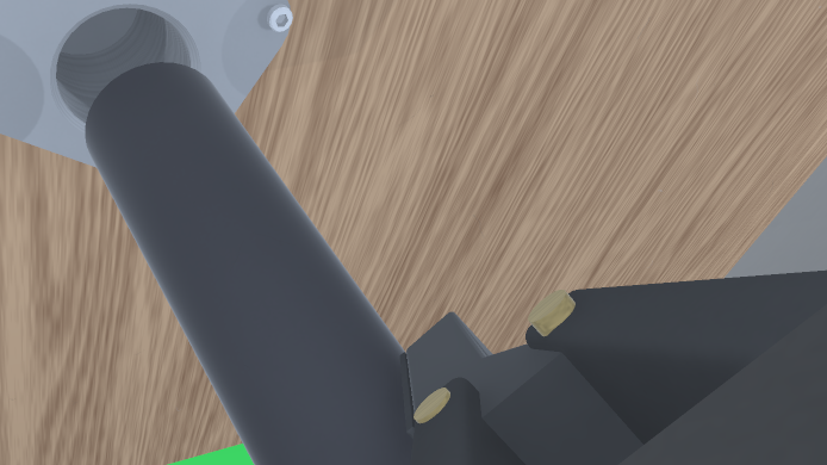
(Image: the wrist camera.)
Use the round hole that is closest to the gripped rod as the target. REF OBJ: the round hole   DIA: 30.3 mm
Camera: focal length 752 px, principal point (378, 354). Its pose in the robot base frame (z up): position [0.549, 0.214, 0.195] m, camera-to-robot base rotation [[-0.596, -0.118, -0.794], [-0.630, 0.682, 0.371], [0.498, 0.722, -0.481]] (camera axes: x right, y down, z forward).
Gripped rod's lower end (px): (157, 128)
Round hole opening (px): (129, 78)
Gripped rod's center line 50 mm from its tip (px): (257, 289)
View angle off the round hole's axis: 35 deg
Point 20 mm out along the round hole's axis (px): (160, 129)
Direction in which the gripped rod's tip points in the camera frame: [-0.50, -0.72, 0.48]
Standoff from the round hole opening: 20.4 mm
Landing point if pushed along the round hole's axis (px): (125, 75)
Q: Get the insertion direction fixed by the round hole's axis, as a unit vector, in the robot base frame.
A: [0.00, 0.00, -1.00]
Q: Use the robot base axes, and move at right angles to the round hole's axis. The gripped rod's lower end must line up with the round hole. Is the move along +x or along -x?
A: -x
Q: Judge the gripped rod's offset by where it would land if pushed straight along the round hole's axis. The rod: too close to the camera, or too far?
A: Too close
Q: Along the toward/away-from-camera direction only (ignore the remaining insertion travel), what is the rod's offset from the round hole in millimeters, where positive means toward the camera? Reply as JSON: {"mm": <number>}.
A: {"mm": 1.1}
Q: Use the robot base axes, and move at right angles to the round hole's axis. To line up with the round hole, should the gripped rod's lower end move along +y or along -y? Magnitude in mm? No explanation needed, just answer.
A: +y, 0.2 mm
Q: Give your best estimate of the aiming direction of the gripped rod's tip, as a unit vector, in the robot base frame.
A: [0.00, 0.00, -1.00]
